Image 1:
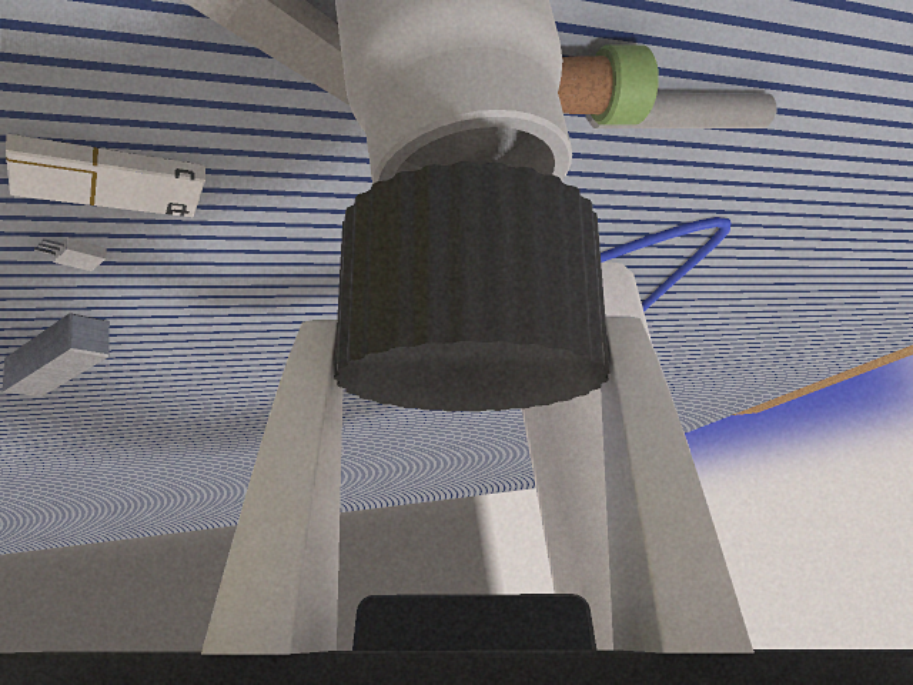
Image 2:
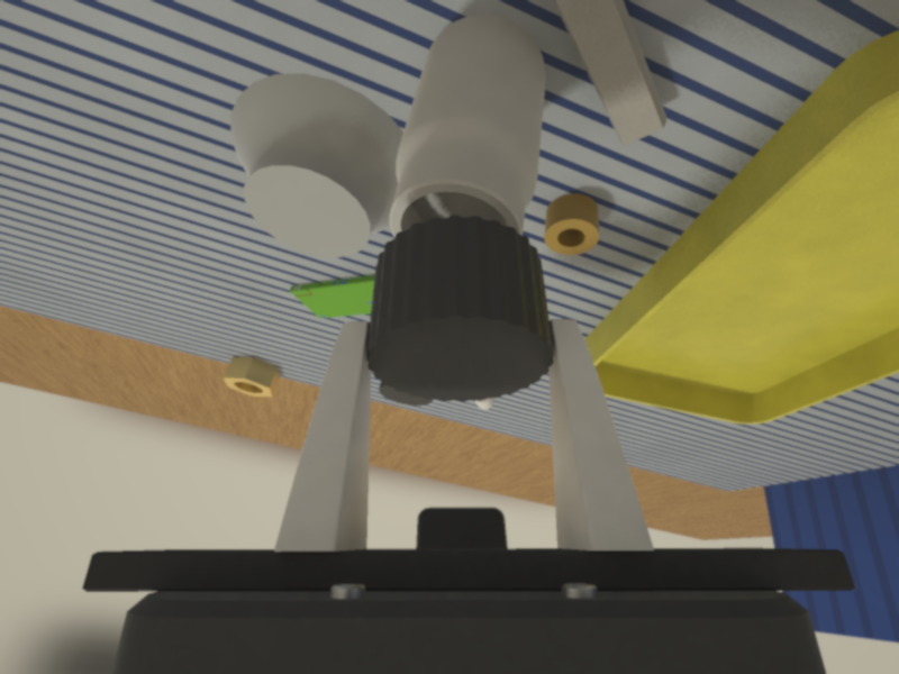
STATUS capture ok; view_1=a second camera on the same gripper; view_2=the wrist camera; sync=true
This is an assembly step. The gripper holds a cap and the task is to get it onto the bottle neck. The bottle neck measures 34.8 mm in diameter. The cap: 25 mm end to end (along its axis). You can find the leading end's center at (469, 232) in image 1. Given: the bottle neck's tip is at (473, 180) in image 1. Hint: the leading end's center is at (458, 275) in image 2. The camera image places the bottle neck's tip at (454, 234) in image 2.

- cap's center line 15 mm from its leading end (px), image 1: (470, 318)
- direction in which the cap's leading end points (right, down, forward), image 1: [0.00, -0.95, 0.31]
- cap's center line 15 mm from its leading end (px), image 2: (459, 326)
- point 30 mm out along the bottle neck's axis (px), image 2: (435, 333)
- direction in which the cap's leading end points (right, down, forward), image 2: [0.00, -0.86, 0.50]
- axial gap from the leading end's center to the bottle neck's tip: 11.2 mm
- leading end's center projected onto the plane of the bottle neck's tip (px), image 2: (464, 241)
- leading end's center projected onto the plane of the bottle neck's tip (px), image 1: (459, 174)
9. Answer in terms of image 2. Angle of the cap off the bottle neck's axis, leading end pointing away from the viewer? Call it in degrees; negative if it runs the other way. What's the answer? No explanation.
2
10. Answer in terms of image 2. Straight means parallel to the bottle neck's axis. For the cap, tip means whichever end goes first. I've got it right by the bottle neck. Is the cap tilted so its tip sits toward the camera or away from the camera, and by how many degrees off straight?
Tip away from the camera, 2°
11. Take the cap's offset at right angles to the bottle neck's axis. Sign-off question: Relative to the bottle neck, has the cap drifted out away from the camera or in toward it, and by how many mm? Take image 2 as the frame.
Out away from the camera, 2.1 mm
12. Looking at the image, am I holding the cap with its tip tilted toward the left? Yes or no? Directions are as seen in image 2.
Yes
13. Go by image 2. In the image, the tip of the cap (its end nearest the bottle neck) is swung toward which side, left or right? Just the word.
left
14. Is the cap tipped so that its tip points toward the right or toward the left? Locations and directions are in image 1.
Its tip points toward the right.
